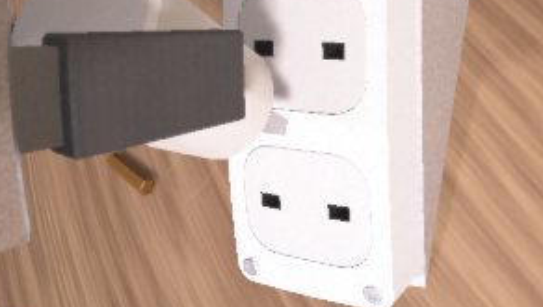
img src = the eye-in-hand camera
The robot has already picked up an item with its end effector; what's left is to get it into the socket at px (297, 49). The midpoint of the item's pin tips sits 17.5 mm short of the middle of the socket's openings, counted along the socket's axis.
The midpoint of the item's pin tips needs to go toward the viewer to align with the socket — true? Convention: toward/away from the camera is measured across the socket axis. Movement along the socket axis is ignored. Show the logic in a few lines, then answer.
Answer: Leading end at (239, 122), socket at (297, 49)
Gap along the axis ≈ 17.5 mm
Pushed straight in, it lands at (279, 111)
Its miss has a component of 29.5 px away from the viewer
Scale that way ≈ 3.06 px/mm
Offset = 29.5 / 3.06 = 9.6 mm
Answer: yes

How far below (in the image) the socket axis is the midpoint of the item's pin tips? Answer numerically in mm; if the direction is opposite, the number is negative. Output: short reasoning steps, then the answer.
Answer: Leading end at (239, 122), socket at (297, 49)
Gap along the axis ≈ 17.5 mm
Pushed straight in, it lands at (279, 111)
Its miss has a component of 57.7 px toward the bottom of the picture
Scale that way ≈ 3.79 px/mm
Offset = 57.7 / 3.79 = 15.2 mm
Answer: 15.2

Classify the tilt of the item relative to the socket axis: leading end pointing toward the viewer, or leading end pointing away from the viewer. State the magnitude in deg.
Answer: 8° away

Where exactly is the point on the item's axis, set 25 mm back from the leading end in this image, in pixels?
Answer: (175, 87)

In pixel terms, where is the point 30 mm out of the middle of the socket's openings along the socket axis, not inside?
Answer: (223, 56)

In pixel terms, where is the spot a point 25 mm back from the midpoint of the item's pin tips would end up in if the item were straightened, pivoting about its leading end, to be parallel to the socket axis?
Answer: (167, 140)
